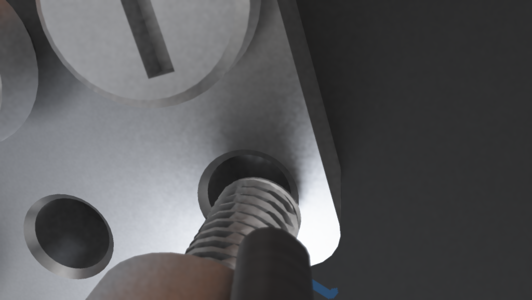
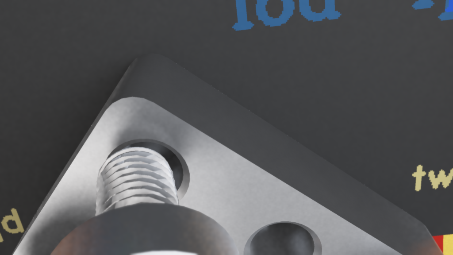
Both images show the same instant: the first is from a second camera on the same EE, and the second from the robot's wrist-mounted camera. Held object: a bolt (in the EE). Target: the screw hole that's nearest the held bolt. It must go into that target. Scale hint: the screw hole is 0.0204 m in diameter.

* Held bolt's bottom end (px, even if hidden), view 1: (260, 212)
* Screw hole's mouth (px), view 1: (247, 198)
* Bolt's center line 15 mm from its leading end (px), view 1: (240, 254)
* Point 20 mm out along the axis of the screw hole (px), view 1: (231, 238)
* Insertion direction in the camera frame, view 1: [0.14, -0.32, 0.94]
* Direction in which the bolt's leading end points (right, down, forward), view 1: [0.26, -0.46, 0.85]
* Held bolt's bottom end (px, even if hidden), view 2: (135, 177)
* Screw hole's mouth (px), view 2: (146, 177)
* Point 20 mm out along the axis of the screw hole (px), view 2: (135, 221)
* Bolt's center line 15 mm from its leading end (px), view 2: (138, 211)
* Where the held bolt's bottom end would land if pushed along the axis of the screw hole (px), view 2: (139, 166)
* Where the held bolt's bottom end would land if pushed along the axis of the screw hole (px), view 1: (263, 201)
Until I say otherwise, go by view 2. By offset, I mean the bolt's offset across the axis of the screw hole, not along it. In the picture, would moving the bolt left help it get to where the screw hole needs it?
No
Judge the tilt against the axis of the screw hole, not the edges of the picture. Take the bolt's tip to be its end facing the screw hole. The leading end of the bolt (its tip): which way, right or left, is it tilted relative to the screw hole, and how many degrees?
Left, 11°
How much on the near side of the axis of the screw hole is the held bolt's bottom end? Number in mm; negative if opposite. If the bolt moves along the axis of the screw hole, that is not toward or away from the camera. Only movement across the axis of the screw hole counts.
3
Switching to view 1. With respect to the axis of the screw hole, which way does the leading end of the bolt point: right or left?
Right
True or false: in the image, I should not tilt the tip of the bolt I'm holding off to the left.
False
